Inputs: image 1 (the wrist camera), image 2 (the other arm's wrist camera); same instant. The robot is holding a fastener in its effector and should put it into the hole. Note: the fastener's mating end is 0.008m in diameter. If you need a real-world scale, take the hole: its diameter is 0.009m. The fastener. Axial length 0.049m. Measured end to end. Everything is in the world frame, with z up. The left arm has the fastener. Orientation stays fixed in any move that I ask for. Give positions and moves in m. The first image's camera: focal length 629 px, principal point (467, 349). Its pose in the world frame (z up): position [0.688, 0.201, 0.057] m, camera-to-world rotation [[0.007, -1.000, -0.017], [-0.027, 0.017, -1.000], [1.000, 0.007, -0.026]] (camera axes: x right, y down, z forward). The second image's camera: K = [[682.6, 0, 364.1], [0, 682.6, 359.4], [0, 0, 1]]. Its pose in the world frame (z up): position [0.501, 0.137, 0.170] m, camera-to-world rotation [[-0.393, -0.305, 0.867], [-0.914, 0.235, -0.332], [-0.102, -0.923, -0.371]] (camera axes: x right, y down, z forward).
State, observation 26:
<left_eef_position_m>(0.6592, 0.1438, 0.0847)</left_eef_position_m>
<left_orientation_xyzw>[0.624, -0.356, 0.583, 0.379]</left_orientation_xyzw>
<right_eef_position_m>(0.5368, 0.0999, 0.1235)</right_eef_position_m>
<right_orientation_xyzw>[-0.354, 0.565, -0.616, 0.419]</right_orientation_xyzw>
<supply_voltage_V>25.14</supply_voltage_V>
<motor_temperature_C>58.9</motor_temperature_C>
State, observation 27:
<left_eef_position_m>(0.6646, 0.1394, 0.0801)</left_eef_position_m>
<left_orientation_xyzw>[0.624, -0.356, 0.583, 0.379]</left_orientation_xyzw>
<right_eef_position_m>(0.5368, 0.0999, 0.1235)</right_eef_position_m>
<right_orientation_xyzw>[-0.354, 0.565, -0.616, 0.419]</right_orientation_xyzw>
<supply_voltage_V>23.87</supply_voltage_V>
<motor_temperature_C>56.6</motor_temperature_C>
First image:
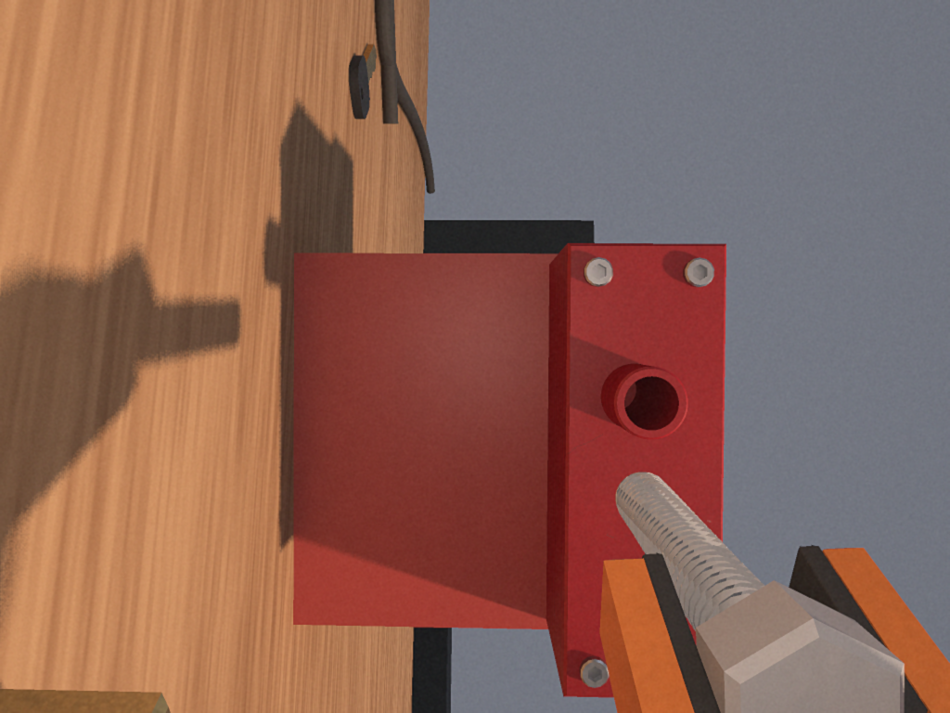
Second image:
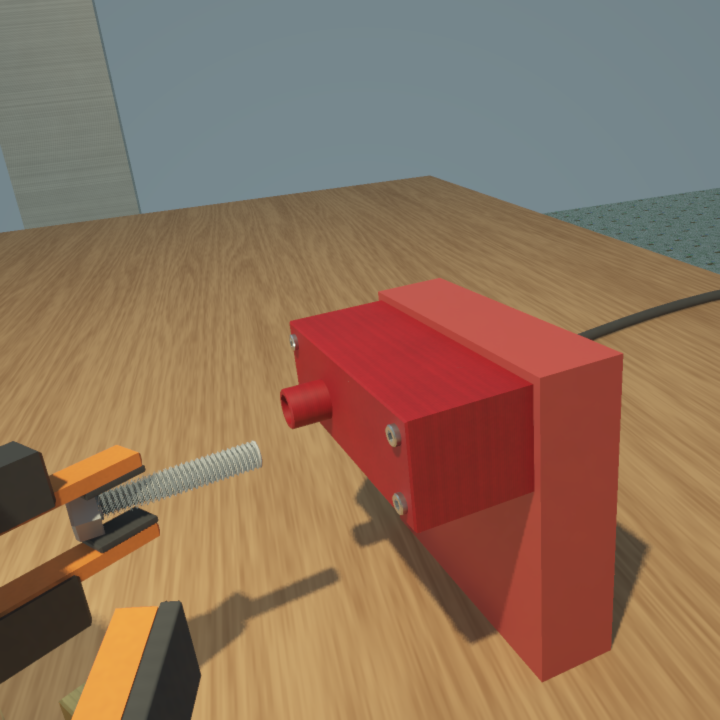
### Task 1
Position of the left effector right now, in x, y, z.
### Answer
(0.6646, 0.1394, 0.0801)
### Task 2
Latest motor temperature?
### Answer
56.6 C
